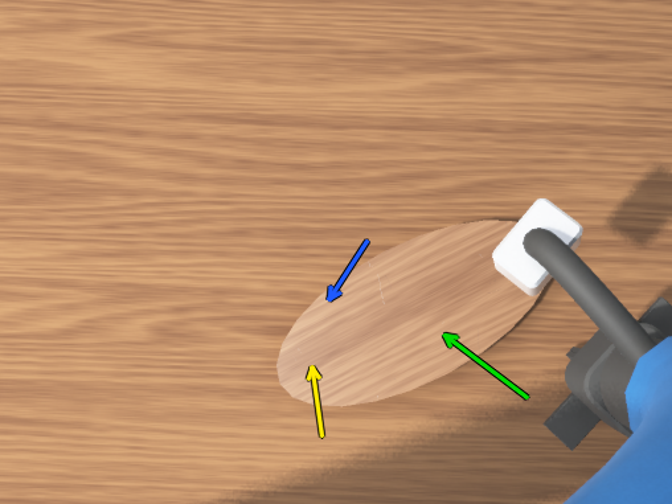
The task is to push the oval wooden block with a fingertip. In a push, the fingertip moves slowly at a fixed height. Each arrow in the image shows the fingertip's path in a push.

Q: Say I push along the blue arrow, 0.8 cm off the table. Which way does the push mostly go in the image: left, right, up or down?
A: down

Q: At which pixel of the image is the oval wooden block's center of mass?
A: (414, 312)

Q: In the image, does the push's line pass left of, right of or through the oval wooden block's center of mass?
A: Left of it

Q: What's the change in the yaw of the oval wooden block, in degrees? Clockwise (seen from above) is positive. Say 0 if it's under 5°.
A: -9
